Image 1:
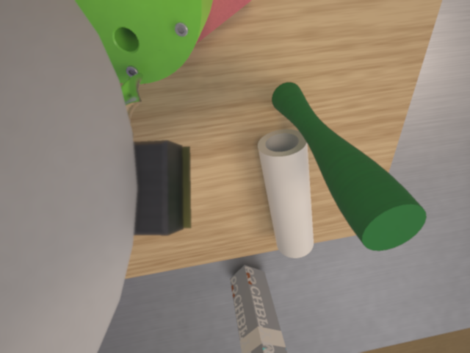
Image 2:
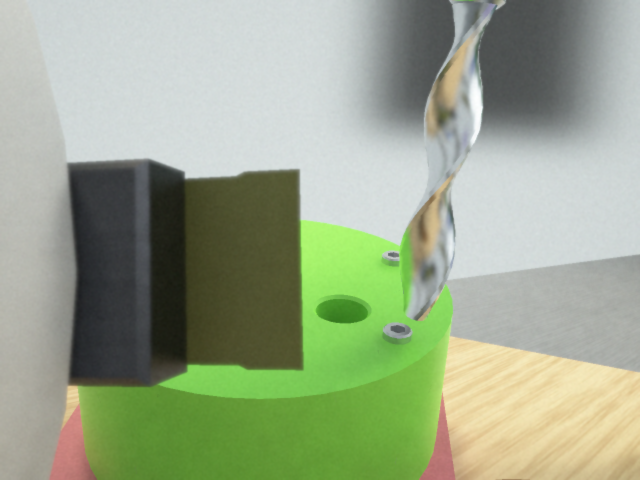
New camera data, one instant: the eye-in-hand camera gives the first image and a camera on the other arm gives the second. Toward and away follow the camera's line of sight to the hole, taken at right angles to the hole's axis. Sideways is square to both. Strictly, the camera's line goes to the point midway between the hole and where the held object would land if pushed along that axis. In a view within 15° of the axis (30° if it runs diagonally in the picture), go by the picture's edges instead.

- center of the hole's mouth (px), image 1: [125, 40]
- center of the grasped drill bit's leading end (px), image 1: [135, 80]
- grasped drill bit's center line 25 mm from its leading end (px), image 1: [127, 107]
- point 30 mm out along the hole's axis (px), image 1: [98, 73]
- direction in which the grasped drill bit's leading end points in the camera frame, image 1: [-0.12, -0.71, 0.70]
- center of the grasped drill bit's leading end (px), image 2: [415, 312]
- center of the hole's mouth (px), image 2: [342, 308]
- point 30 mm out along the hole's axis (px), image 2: [350, 173]
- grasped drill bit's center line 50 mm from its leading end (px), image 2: [465, 50]
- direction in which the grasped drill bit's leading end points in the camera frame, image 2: [-0.15, 0.97, 0.20]
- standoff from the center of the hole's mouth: 5.3 mm
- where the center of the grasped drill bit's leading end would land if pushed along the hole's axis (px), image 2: [412, 335]
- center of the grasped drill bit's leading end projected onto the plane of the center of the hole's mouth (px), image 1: [138, 74]
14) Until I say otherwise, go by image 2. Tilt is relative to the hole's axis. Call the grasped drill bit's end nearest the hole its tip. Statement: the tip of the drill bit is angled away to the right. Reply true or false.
false
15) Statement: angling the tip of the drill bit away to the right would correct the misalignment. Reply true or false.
true
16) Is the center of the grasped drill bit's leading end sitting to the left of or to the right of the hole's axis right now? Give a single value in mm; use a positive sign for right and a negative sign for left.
14.9
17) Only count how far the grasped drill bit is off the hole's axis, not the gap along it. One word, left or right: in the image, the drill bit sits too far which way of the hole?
right
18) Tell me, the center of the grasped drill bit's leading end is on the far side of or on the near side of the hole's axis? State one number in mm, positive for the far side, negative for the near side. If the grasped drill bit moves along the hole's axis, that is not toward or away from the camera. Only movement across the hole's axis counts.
-8.4
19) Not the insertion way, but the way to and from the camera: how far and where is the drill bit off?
8.4 mm too close to the camera
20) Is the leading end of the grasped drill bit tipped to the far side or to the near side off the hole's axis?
near side
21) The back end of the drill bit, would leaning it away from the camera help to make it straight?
No
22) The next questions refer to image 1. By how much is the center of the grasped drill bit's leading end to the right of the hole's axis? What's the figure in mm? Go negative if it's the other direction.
13.1
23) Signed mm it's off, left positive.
-13.1 mm
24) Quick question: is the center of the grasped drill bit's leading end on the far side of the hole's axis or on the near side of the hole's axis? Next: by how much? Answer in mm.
far side, 11.0 mm
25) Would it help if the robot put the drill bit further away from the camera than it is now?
No
